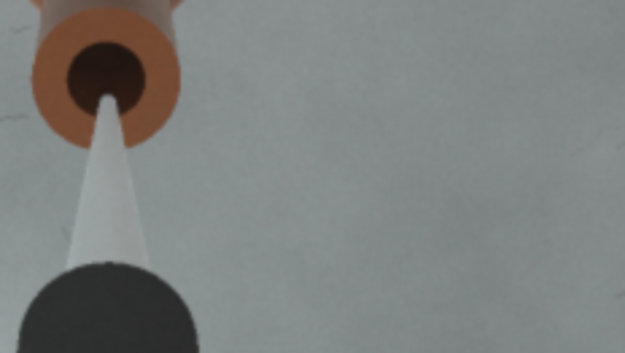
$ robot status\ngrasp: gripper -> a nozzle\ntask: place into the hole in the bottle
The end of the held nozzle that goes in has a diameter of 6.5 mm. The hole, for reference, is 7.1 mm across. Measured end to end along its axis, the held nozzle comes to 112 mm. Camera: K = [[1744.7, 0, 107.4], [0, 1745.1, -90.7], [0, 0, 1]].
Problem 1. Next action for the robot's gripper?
It's lined up and straight, so slide it straight in.
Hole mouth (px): [106, 80]
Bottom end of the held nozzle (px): [107, 102]
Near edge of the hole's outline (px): [106, 41]
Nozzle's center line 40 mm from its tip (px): [107, 287]
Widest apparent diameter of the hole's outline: 79 px
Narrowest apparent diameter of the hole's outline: 76 px
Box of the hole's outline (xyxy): [66, 41, 145, 118]
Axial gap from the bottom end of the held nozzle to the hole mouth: 6.2 mm
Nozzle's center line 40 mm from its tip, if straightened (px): [107, 286]
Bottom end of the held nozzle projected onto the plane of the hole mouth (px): [107, 82]
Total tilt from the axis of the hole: 0°
